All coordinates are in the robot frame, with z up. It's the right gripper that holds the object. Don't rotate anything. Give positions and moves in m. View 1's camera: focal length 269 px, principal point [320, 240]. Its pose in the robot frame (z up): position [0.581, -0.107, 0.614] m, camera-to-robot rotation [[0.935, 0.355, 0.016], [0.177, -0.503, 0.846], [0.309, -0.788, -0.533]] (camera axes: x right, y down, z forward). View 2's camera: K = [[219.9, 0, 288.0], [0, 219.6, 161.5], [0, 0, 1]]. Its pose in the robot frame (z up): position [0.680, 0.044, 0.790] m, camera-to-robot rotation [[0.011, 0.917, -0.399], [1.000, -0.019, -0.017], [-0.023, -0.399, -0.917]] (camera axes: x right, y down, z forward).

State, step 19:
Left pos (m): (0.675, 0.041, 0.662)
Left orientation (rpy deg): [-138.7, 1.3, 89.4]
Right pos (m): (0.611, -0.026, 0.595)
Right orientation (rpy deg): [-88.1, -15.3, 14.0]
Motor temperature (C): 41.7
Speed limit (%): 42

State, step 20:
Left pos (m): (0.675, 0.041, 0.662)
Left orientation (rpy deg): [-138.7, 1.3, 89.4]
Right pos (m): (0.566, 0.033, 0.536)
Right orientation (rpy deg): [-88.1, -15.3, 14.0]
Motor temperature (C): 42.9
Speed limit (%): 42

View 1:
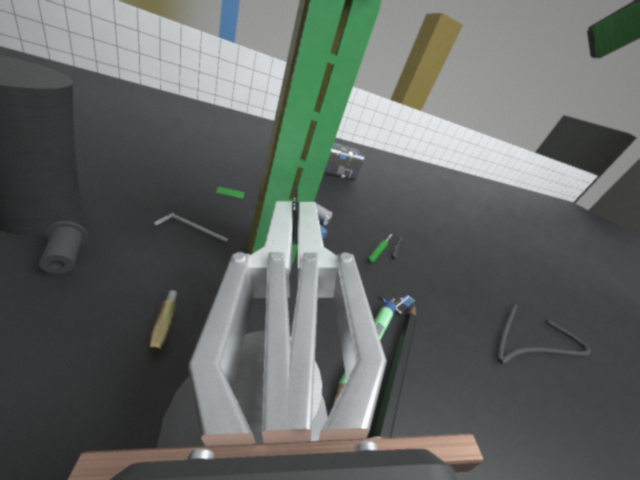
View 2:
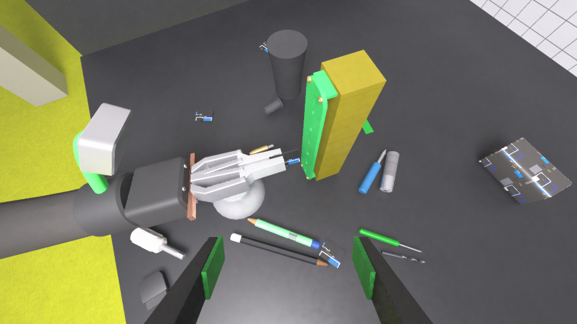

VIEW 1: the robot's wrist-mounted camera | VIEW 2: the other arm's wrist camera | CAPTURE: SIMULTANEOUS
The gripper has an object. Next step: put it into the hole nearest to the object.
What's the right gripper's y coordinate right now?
0.033
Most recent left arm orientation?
[-138.7, 1.3, 89.4]
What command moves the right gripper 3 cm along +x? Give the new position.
(0.596, 0.033, 0.536)
